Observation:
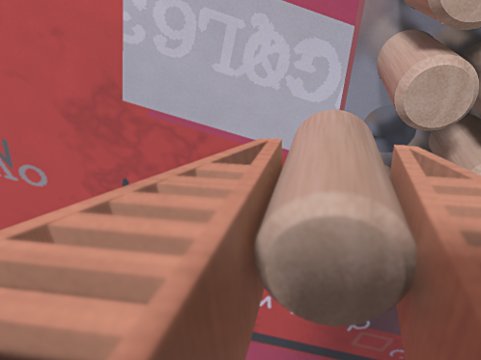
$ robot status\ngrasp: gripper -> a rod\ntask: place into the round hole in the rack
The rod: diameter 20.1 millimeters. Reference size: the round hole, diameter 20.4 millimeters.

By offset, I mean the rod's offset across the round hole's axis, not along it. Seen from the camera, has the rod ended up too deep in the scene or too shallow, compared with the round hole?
Too shallow

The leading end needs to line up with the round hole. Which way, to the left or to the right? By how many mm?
17 mm right

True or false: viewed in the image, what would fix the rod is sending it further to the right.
True

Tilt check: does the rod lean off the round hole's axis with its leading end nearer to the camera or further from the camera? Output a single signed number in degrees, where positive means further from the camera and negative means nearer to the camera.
11

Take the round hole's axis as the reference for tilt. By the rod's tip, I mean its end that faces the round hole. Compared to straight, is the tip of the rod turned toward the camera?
No

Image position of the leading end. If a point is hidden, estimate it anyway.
x=333, y=147

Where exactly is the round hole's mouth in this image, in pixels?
x=388, y=129

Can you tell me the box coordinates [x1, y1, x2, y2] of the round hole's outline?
[361, 104, 416, 152]

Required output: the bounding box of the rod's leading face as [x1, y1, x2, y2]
[301, 115, 366, 176]

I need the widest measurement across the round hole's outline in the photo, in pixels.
57

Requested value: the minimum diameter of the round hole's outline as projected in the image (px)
47

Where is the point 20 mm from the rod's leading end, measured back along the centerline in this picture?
x=333, y=184

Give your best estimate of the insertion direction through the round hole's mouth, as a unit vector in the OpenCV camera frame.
[0.05, -0.52, 0.86]

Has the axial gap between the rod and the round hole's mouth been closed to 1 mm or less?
No

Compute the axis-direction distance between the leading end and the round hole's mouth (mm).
36

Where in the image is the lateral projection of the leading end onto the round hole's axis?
x=413, y=193

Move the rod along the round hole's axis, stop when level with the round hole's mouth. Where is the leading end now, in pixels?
x=330, y=93
